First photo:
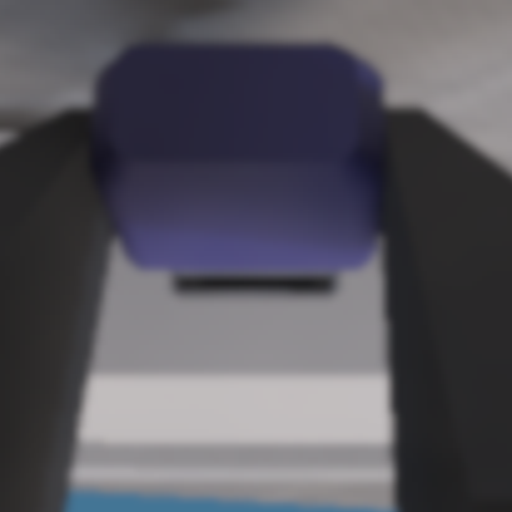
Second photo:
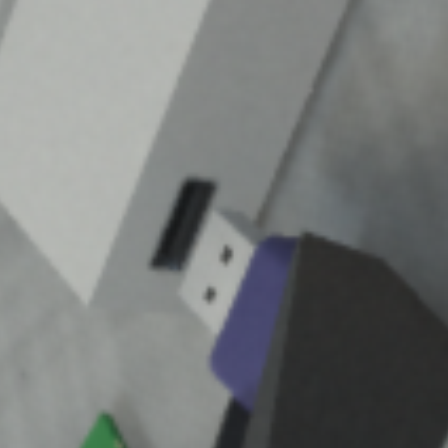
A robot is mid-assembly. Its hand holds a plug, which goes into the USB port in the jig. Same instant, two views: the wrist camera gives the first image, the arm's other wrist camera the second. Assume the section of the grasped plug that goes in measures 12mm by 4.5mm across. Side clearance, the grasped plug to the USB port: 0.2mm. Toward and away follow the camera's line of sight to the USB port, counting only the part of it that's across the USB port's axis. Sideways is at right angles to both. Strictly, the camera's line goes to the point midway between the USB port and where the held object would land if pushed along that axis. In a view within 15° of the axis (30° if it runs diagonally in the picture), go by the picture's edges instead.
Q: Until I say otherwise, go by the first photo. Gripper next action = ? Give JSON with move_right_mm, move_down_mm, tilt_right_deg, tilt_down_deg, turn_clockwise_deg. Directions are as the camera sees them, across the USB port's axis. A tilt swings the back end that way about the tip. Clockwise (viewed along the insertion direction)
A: {"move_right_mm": -0.1, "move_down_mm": -0.1, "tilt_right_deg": 0, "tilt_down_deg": 0, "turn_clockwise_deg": 0}
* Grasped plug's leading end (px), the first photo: [254, 244]
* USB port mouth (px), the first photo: [255, 260]
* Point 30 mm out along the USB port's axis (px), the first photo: [243, 172]
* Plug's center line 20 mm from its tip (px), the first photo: [246, 184]
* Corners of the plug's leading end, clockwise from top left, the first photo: [176, 215], [333, 216], [333, 273], [175, 273]
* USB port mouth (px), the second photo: [183, 225]
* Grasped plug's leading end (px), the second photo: [209, 252]
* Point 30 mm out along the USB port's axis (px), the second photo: [316, 358]
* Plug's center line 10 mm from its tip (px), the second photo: [252, 295]
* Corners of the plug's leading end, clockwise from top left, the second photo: [212, 206], [242, 210], [206, 297], [176, 294]
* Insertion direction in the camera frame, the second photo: [-0.46, -0.40, 0.79]
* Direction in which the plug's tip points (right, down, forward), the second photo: [-0.46, -0.40, 0.79]
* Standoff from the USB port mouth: 6.7 mm
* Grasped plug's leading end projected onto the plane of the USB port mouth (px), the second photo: [182, 225]
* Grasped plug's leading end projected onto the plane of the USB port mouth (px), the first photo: [256, 262]
